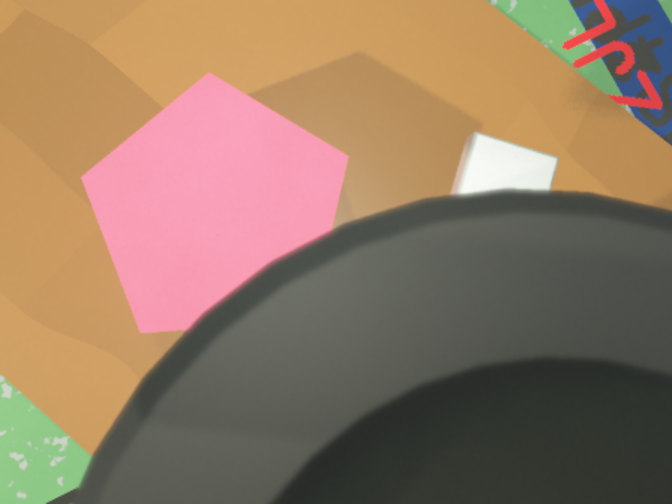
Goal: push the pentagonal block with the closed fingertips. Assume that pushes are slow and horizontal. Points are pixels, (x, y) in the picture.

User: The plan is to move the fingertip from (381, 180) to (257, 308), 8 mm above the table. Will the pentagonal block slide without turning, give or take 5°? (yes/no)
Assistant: no
